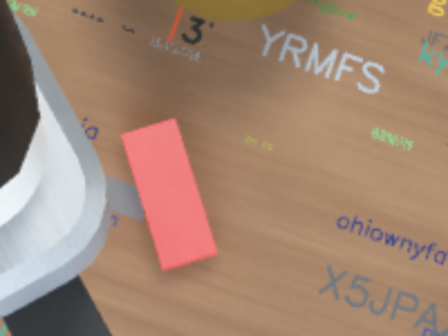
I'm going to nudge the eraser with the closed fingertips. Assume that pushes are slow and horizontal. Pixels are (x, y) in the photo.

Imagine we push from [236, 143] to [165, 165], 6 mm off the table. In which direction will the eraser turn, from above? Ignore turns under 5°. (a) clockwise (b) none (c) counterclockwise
c
